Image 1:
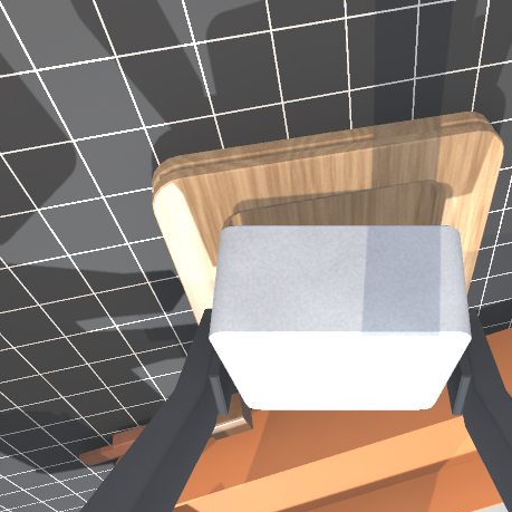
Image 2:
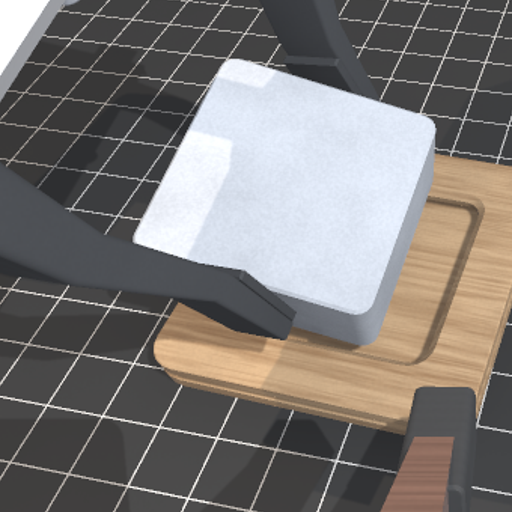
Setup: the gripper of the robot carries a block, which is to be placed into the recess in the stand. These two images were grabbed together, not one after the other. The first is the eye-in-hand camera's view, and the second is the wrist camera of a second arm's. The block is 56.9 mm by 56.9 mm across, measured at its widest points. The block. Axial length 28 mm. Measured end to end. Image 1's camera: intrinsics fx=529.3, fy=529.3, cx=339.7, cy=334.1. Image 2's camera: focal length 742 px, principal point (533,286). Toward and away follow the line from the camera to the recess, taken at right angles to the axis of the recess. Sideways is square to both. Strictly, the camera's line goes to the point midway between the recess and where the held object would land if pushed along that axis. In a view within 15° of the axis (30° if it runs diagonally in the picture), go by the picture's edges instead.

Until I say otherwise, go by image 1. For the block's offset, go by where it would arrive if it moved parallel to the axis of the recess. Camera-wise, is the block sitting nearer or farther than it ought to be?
nearer

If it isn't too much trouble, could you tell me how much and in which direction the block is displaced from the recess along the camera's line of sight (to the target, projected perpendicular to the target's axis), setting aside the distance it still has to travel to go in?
11.3 mm toward the camera

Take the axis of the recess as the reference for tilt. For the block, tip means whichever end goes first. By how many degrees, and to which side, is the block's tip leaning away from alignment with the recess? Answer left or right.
14.8 degrees, right

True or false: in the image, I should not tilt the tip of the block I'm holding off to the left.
False

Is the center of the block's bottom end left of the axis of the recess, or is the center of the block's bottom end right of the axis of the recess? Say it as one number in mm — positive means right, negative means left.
-0.3

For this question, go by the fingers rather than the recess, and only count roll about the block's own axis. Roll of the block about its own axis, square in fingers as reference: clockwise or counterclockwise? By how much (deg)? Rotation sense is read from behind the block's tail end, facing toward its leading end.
0.0 degrees

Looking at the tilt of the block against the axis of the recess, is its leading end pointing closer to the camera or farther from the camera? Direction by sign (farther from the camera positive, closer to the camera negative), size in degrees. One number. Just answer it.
-10.2

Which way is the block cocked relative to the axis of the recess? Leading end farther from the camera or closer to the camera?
closer
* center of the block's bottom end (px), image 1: (340,284)
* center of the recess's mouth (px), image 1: (338,275)
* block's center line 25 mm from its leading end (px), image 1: (340,367)
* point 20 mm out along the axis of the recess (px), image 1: (353,325)
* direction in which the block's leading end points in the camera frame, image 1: [0.00, -0.91, 0.41]
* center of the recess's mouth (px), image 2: (358,257)
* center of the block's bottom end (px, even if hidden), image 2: (308,227)
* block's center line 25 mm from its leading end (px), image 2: (295,184)
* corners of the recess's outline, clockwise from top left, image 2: (305,170), (482,201), (422,362), (218,320)
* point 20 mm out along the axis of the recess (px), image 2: (343,211)
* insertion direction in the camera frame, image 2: [0.01, 0.59, 0.81]
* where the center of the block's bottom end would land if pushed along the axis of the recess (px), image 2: (319,256)
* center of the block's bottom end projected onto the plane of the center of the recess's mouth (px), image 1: (330,251)
